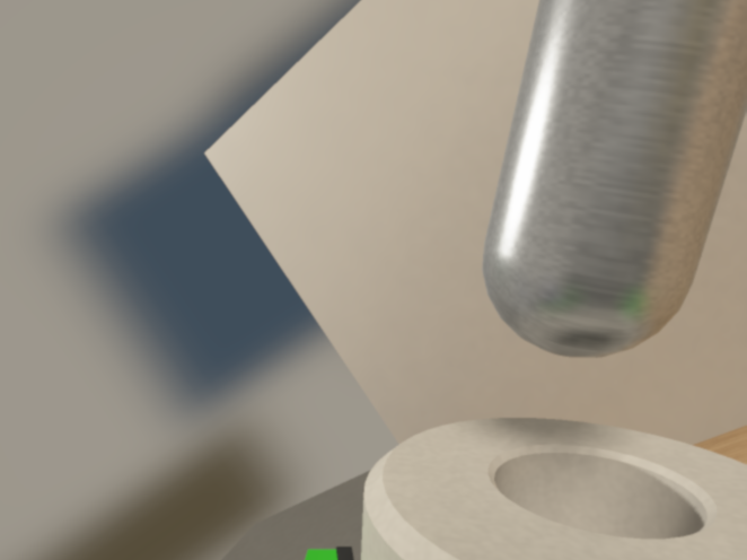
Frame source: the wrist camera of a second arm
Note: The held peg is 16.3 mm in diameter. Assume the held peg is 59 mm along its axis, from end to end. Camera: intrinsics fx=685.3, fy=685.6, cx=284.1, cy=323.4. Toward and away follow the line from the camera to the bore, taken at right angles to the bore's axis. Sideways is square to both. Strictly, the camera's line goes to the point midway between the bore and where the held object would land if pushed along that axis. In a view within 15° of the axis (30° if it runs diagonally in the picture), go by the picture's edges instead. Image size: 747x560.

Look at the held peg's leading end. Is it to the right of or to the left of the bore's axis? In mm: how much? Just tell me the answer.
4.1 mm left
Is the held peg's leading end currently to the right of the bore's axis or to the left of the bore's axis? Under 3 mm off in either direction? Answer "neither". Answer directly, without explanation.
left
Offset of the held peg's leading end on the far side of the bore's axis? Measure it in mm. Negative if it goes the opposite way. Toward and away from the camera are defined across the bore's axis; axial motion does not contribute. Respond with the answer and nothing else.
+0.3
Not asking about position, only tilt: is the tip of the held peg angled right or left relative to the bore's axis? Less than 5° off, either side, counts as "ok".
left
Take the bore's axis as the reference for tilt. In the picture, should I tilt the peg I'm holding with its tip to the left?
No
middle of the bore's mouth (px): [595, 484]
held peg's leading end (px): [559, 350]
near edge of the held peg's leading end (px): [558, 355]
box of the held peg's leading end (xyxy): [539, 344, 578, 357]
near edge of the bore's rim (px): [594, 529]
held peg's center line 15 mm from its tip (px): [605, 175]
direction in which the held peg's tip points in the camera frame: [-0.15, 0.95, 0.26]
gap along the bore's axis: 11.5 mm
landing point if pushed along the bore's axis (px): [546, 474]
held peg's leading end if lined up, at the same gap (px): [611, 357]
